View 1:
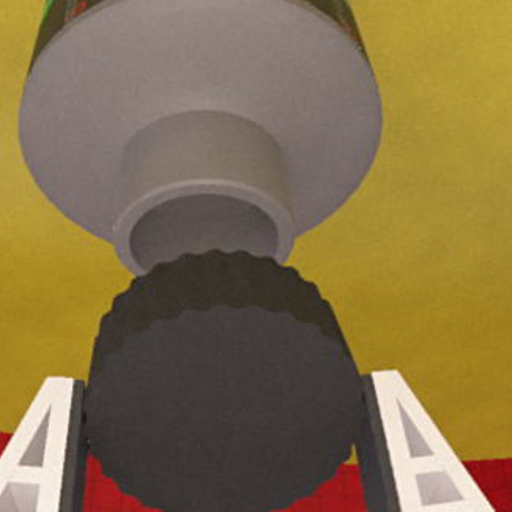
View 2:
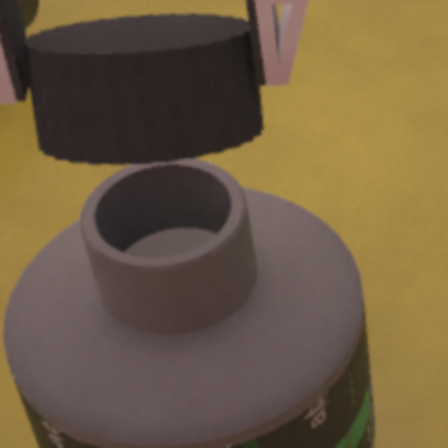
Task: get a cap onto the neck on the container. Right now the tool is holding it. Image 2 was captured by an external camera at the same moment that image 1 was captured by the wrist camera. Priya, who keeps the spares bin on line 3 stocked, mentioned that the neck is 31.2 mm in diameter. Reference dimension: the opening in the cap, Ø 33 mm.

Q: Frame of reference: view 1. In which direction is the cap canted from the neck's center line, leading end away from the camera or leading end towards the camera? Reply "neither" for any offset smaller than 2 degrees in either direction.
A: Away
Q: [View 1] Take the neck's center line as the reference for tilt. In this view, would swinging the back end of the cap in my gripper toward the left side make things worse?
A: No
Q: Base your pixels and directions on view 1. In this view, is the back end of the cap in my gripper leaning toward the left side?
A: No
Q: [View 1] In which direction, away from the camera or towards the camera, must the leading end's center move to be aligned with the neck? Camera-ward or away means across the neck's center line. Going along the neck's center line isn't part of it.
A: Towards
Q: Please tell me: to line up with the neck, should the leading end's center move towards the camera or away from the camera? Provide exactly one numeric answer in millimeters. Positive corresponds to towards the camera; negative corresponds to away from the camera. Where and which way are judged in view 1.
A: 4.1
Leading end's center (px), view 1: (218, 358)
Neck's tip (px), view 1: (204, 244)
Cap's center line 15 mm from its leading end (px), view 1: (224, 412)
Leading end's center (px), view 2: (152, 136)
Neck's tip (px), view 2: (163, 209)
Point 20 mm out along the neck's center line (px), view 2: (144, 126)
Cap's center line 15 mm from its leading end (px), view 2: (142, 50)
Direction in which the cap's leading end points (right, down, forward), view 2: [0.04, 0.92, 0.39]
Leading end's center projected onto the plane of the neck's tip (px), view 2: (171, 223)
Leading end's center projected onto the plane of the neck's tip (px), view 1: (214, 259)
